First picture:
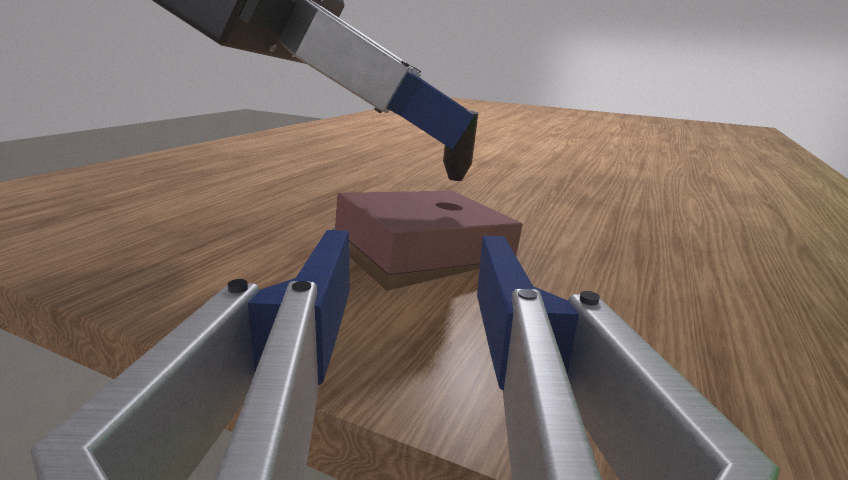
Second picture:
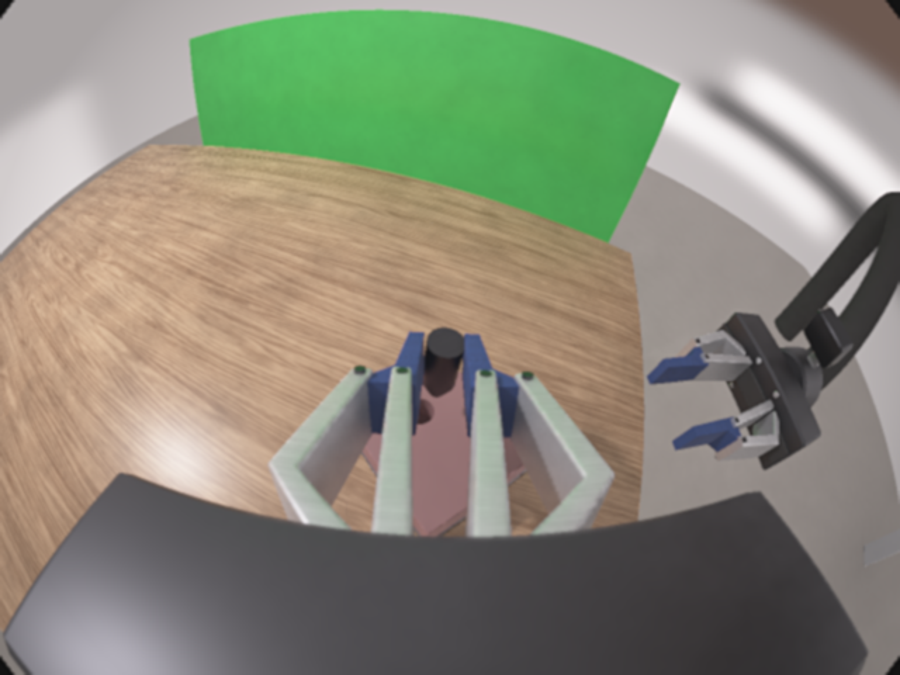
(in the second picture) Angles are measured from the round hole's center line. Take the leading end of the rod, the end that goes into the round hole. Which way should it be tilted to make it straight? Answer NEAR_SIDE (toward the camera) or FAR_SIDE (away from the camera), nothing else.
NEAR_SIDE

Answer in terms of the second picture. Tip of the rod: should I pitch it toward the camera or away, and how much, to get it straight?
Toward, 2°

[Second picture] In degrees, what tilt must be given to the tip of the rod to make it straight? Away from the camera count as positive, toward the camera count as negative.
-2°

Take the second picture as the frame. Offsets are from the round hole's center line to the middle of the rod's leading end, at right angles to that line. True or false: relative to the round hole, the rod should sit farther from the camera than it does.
False

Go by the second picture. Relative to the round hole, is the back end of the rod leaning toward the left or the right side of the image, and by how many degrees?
Toward the right side, 3 degrees

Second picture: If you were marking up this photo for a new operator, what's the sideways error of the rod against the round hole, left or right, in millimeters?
Right, 9.1 mm
